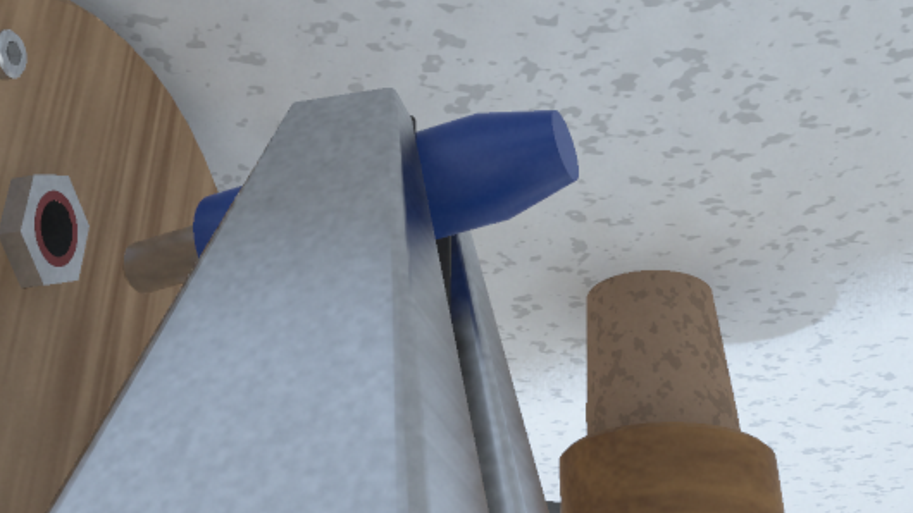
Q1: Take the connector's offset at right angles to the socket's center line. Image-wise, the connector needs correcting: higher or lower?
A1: Higher
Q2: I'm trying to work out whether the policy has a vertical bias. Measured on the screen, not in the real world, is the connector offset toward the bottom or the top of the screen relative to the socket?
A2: Bottom
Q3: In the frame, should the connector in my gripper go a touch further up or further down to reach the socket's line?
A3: up
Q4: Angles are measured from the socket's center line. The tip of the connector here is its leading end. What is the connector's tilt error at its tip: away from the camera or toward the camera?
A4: The tip is off by 5.0° away from the camera.
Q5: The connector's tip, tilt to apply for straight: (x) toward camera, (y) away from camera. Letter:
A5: x
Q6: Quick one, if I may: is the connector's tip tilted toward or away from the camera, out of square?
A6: Away
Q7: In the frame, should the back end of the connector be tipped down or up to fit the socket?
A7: down
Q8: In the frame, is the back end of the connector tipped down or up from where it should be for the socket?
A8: up
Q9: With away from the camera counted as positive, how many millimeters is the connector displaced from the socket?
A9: 3 mm
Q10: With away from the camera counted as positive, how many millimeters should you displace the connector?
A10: -3 mm
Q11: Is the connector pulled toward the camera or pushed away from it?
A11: pushed
